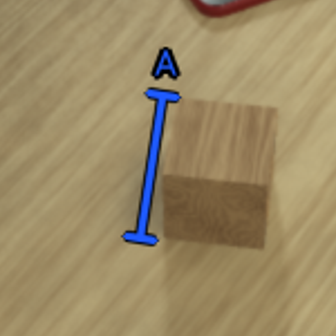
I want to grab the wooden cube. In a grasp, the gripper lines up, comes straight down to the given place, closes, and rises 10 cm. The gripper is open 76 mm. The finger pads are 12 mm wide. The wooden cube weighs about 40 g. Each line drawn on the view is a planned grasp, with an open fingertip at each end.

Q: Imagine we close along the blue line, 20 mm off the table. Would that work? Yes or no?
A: No
